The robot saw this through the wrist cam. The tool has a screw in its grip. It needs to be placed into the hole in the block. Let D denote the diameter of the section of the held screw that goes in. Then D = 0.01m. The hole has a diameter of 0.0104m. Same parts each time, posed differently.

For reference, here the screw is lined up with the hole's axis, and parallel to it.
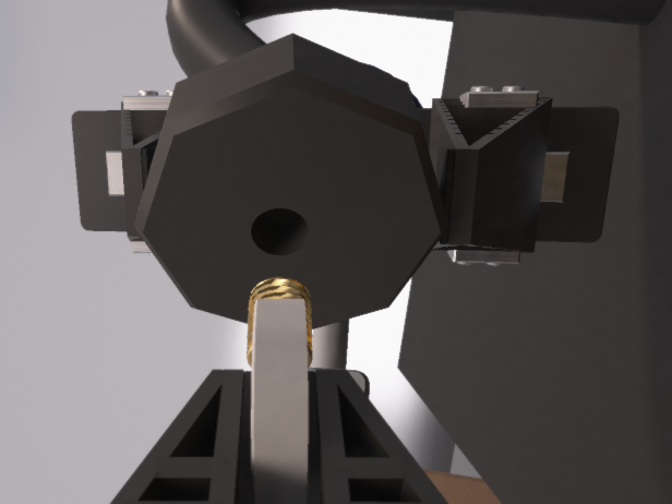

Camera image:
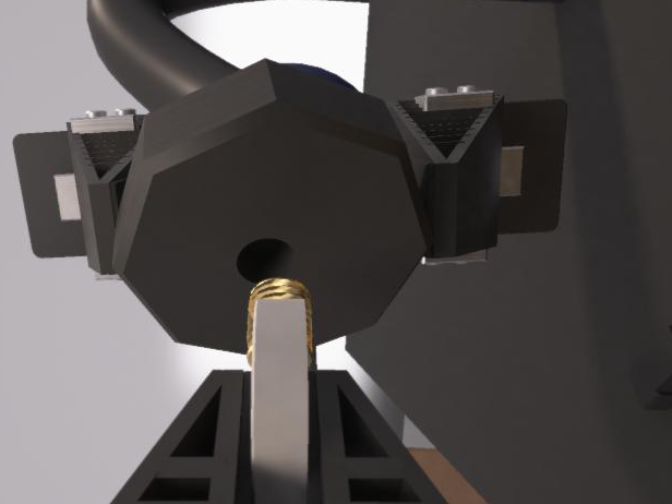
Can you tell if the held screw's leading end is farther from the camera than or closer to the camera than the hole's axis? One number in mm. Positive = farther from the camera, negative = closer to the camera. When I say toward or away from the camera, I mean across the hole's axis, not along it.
-1.7

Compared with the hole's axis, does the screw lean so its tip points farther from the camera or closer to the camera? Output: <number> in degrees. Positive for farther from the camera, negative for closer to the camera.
2.0

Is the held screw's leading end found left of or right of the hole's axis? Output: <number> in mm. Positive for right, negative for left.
1.2

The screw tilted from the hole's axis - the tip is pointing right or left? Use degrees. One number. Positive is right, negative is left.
7.2
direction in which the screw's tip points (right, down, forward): [0.01, -0.71, 0.70]
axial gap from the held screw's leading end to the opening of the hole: 11.3 mm

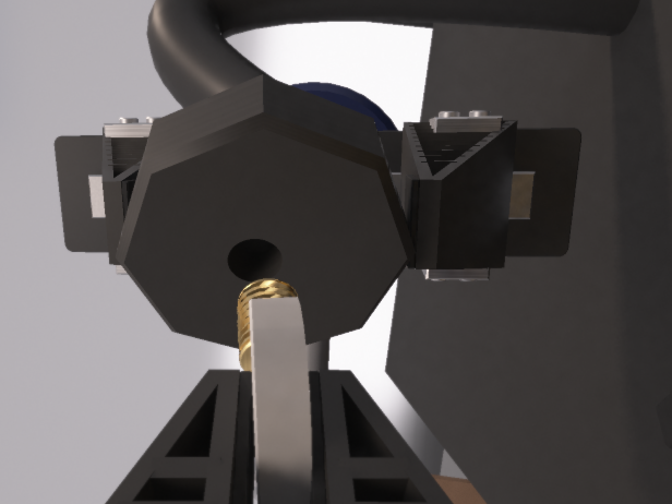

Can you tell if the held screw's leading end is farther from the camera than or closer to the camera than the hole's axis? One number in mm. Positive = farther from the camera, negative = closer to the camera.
-6.7

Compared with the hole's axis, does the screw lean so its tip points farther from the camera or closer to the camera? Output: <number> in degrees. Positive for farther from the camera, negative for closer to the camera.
0.6

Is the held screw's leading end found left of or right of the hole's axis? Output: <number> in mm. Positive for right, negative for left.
2.2

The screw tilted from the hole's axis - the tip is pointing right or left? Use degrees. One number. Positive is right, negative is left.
-2.1
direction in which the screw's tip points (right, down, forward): [-0.06, -0.70, 0.71]
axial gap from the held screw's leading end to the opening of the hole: 18.4 mm

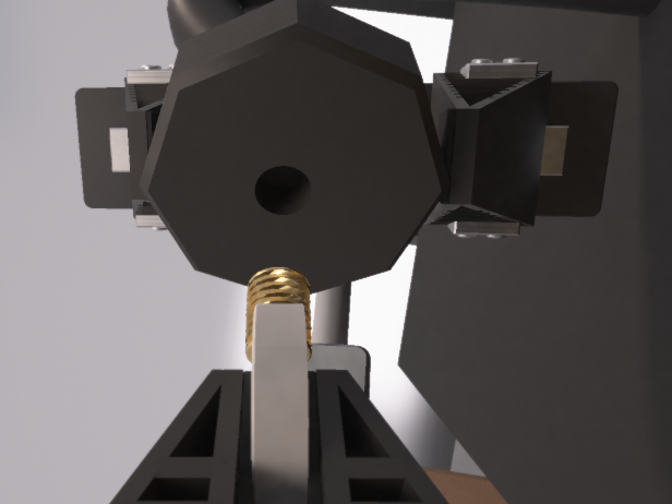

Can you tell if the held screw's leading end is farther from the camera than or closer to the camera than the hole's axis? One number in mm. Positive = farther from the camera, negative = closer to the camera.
1.8

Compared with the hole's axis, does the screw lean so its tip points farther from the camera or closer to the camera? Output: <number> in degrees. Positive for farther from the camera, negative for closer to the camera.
-6.5

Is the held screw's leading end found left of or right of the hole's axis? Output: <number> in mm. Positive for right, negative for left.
-0.8

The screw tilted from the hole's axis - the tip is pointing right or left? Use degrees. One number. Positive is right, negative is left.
-0.4
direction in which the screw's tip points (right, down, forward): [0.00, -0.79, 0.62]
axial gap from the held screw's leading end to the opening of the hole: 24.2 mm
